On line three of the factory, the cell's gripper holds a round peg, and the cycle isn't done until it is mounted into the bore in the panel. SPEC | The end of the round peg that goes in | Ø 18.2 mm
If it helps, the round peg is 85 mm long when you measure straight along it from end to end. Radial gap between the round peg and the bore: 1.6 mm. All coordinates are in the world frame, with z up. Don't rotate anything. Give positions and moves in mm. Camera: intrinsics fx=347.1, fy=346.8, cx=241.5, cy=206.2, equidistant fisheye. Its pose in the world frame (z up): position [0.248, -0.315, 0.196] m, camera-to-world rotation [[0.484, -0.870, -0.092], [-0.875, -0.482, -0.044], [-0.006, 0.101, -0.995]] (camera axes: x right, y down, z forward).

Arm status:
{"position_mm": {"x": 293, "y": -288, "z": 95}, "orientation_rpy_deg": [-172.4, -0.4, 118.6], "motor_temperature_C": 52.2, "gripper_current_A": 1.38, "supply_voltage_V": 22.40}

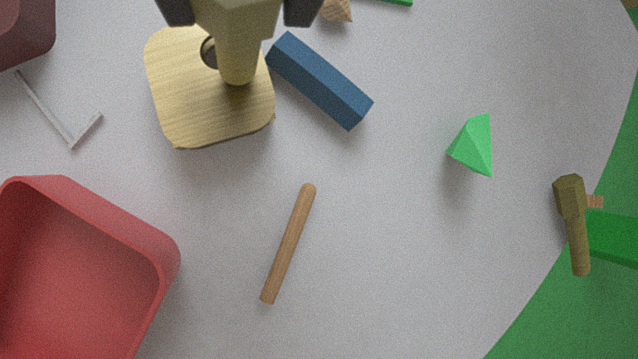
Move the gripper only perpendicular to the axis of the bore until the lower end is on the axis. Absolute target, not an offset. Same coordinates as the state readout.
{"x": 299, "y": -275, "z": 95}
